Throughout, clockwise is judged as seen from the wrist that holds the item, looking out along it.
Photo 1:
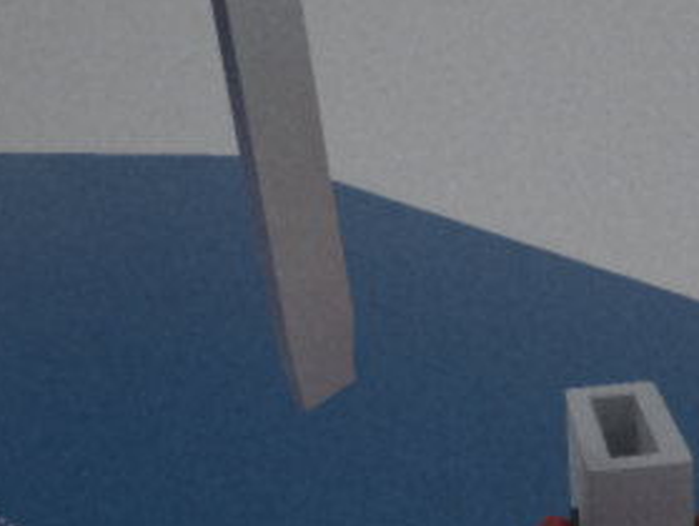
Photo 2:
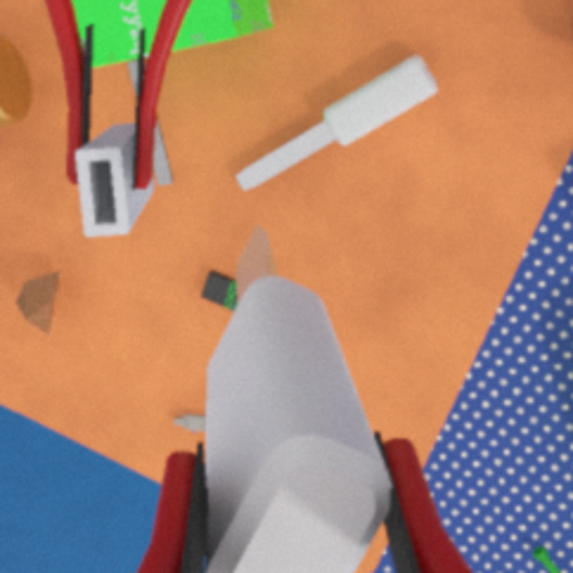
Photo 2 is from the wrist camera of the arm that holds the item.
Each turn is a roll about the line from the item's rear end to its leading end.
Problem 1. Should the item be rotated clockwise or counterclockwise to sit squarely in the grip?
counterclockwise
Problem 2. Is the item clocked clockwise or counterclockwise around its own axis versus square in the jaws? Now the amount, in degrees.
30.6 degrees clockwise
